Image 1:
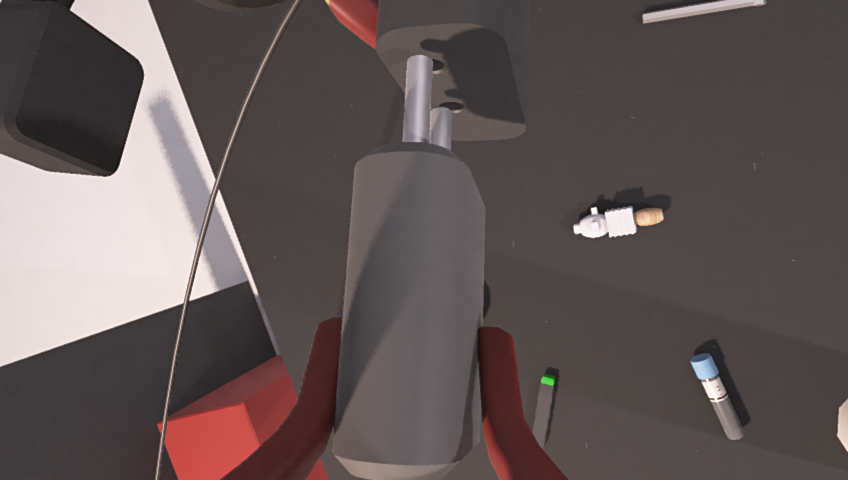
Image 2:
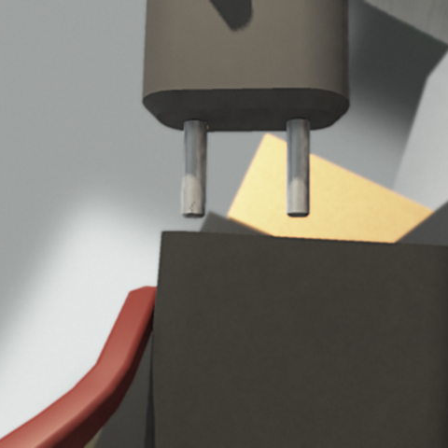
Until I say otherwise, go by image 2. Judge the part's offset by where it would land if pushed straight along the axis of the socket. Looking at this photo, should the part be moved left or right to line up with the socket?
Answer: It should be moved right.

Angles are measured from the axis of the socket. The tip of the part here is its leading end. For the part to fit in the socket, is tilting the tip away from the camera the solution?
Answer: Yes

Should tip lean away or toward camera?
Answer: away

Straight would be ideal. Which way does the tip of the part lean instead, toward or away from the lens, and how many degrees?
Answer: Toward the lens, 2°

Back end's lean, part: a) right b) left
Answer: b

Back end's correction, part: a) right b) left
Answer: a

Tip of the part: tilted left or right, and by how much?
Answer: Right by 3°

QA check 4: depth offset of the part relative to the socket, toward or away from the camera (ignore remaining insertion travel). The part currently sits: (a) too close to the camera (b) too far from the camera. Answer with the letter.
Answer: b

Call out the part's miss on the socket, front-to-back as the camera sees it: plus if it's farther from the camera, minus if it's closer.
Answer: +1 mm

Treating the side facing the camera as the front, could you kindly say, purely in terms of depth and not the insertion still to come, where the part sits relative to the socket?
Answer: Behind it
